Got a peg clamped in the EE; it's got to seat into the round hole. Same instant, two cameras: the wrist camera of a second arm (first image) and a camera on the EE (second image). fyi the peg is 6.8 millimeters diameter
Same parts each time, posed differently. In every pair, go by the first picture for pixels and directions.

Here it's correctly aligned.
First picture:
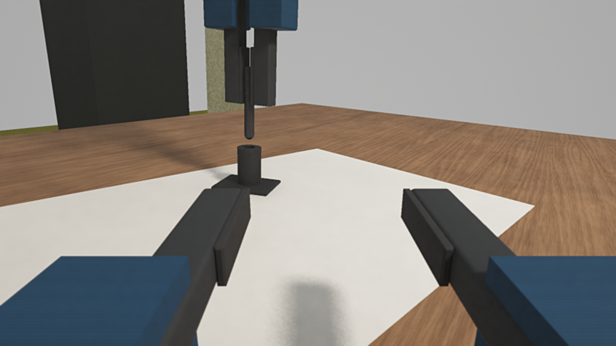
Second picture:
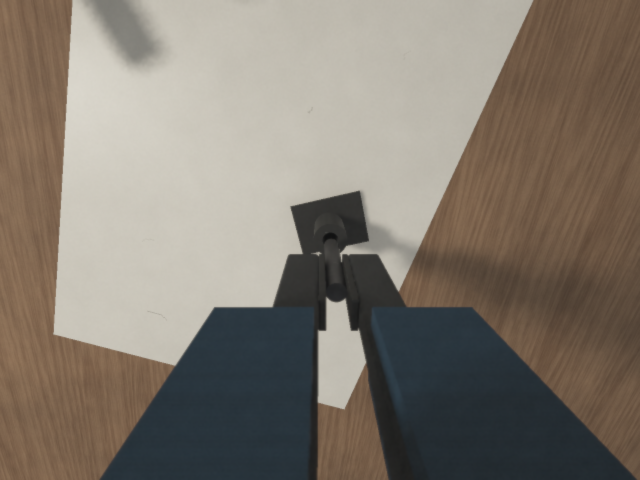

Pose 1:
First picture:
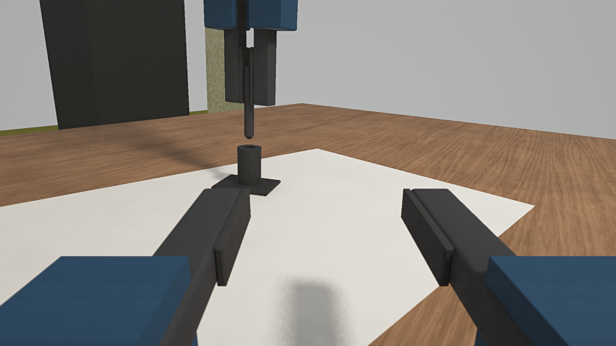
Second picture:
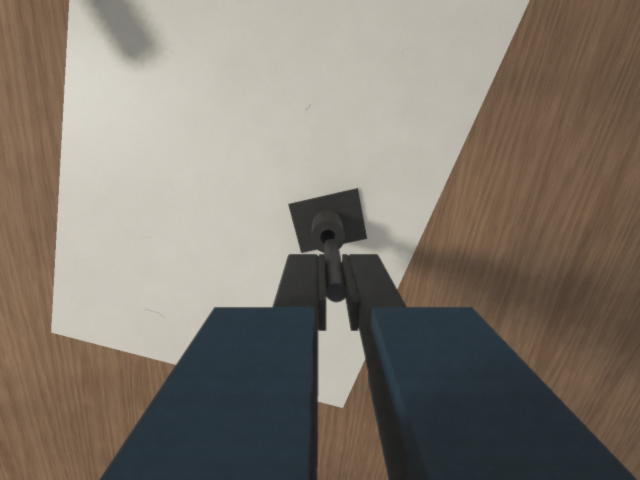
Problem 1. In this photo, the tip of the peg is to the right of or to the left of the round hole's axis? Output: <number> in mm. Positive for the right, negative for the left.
-0.1

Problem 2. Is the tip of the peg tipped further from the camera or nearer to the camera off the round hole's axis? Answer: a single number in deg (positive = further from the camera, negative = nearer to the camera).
0

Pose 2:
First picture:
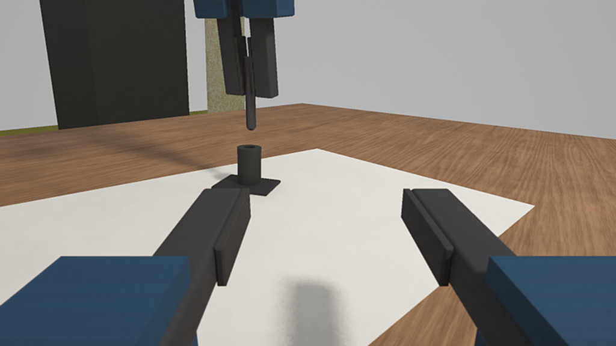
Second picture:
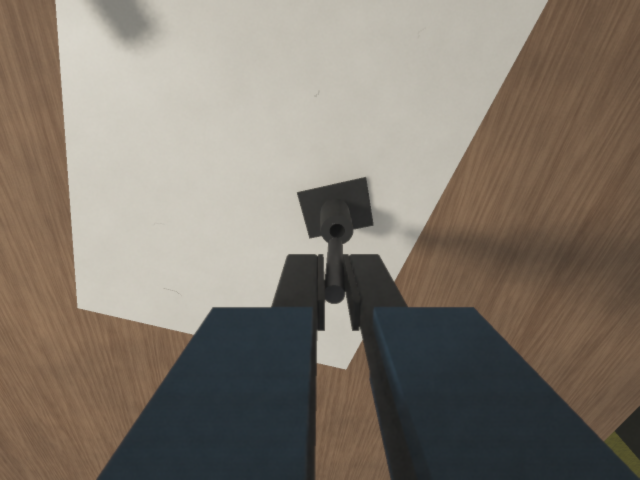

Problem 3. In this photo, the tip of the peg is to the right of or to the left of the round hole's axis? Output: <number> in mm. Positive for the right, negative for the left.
1.4

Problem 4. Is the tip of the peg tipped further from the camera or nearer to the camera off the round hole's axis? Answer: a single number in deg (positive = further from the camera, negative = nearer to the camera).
8

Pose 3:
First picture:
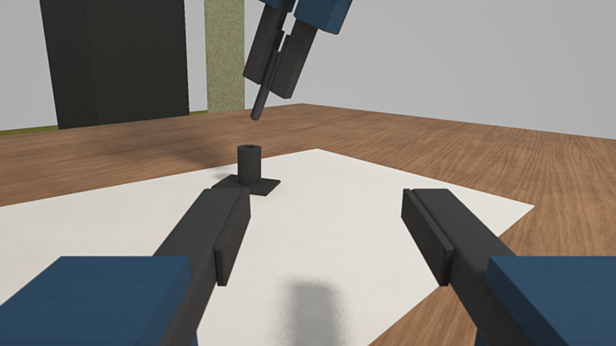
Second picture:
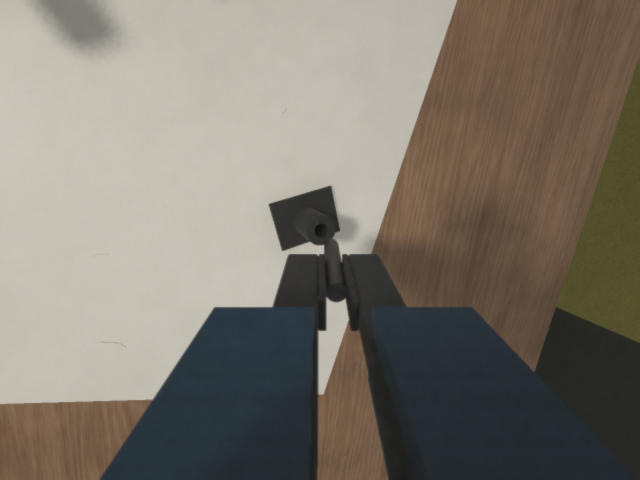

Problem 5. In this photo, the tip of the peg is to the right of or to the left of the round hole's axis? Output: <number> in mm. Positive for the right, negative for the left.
3.0

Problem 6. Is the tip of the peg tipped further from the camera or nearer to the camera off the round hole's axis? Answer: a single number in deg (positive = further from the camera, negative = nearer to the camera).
12

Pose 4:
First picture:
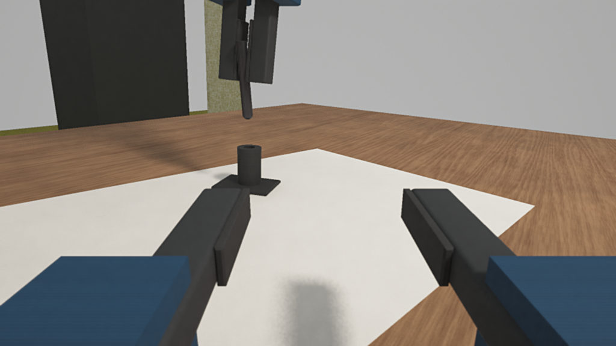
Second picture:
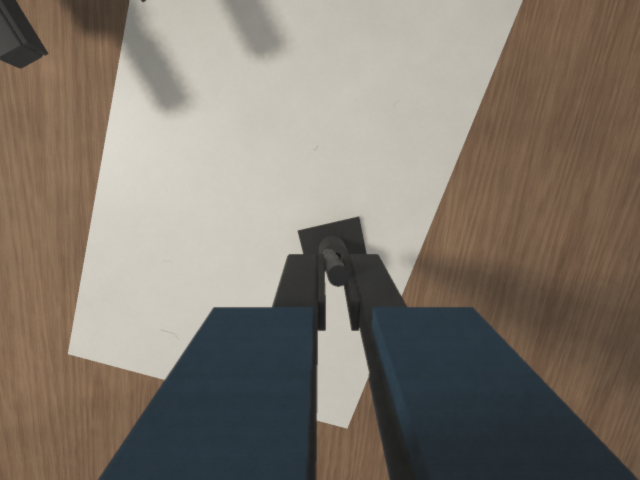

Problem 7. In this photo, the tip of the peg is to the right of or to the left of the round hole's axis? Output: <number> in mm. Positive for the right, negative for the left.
-0.8

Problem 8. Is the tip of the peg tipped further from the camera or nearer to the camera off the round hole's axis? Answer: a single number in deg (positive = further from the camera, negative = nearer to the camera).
5
